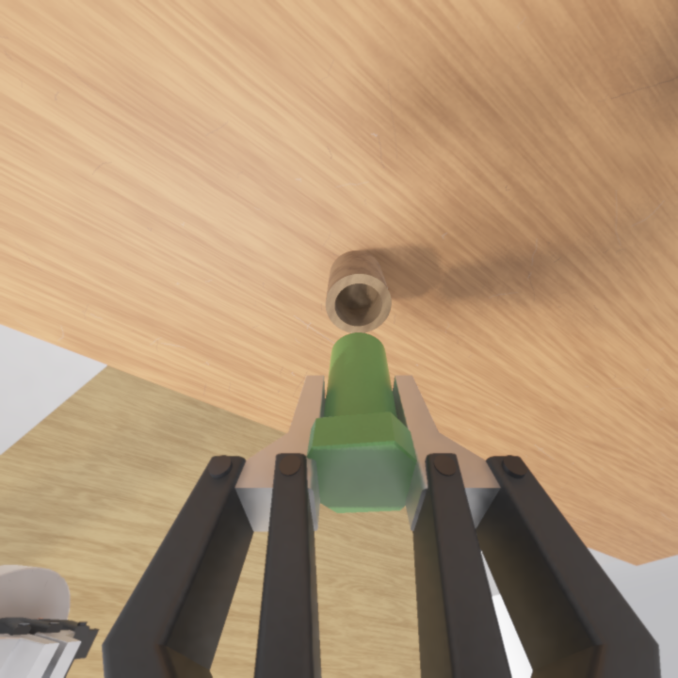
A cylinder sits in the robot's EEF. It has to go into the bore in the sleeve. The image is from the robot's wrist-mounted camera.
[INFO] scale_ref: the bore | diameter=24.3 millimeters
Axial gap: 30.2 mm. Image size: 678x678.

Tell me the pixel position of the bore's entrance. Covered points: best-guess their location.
[358, 305]
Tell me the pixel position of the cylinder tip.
[358, 353]
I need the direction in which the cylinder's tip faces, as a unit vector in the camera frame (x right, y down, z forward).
[0.03, -0.55, 0.83]
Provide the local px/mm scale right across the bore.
2.0
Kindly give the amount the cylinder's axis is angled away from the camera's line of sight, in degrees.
37
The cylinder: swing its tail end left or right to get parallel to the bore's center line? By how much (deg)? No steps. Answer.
2 degrees right
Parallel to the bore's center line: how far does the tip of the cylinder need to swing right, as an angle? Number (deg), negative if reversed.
-2
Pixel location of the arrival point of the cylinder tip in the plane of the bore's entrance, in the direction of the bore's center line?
[355, 319]
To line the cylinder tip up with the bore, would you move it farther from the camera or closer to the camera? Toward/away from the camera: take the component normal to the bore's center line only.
Closer
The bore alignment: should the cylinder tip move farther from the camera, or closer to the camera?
Closer
